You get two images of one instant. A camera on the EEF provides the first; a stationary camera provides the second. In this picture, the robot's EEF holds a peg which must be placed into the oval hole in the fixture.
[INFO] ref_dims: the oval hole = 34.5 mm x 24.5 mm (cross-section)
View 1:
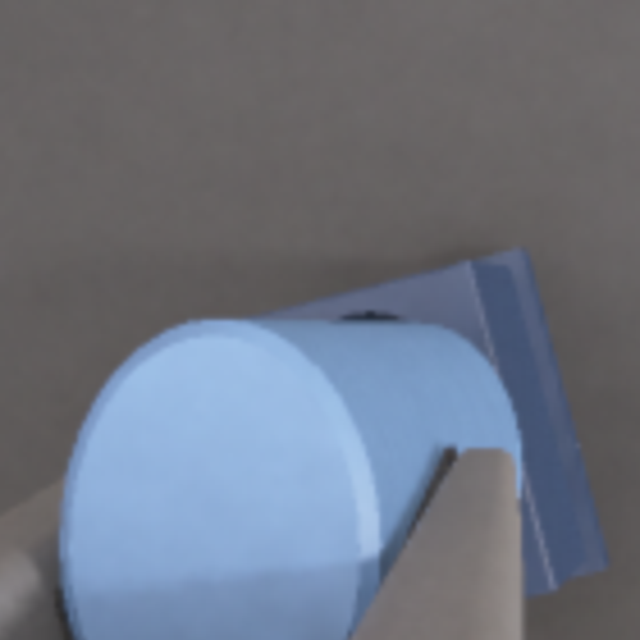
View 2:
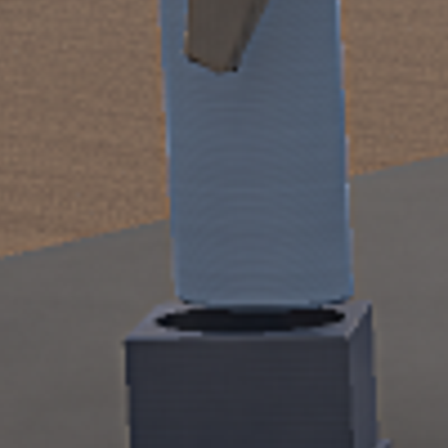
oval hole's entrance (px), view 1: [388, 457]
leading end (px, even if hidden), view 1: [421, 468]
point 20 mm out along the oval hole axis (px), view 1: [339, 474]
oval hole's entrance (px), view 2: [249, 318]
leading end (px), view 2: [263, 300]
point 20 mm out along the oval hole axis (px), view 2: [243, 208]
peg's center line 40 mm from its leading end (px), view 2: [252, 78]
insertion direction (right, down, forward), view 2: [0.06, 0.99, 0.13]
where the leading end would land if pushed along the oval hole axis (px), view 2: [264, 314]
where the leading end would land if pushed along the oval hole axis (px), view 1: [426, 466]

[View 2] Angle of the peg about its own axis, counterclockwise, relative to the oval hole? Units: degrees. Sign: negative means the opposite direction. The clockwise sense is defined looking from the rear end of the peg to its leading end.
-14.1

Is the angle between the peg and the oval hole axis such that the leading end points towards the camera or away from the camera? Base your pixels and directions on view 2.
towards

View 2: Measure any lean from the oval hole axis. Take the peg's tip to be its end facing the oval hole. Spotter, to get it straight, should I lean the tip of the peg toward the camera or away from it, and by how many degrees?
Away from the camera, 1.6°

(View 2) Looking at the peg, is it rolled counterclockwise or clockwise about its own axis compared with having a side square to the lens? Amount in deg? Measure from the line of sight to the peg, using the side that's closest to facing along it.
clockwise, 24.1 deg

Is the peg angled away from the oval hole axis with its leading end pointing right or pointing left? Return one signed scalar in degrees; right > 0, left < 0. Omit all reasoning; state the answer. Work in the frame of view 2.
-0.1

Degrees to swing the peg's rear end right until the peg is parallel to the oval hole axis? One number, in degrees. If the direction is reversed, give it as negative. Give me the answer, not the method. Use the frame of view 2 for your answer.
-0.1

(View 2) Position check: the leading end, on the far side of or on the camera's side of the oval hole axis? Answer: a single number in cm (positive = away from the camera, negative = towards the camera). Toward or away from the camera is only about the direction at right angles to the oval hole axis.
0.35

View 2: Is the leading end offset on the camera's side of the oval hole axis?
no

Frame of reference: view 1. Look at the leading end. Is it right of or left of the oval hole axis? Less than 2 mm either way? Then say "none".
right

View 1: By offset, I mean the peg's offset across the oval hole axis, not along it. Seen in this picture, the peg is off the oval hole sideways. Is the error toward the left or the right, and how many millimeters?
Toward the right, 4.4 mm
